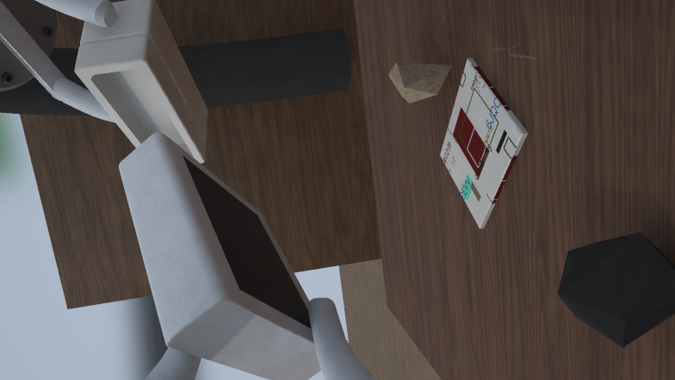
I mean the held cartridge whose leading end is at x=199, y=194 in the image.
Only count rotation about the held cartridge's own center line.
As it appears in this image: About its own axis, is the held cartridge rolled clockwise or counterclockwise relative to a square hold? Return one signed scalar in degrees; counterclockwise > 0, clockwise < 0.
34
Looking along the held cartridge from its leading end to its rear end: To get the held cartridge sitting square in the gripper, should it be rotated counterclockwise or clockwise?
counterclockwise
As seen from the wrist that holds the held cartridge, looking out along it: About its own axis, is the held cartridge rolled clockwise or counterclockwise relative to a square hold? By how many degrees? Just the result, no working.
counterclockwise, 34°
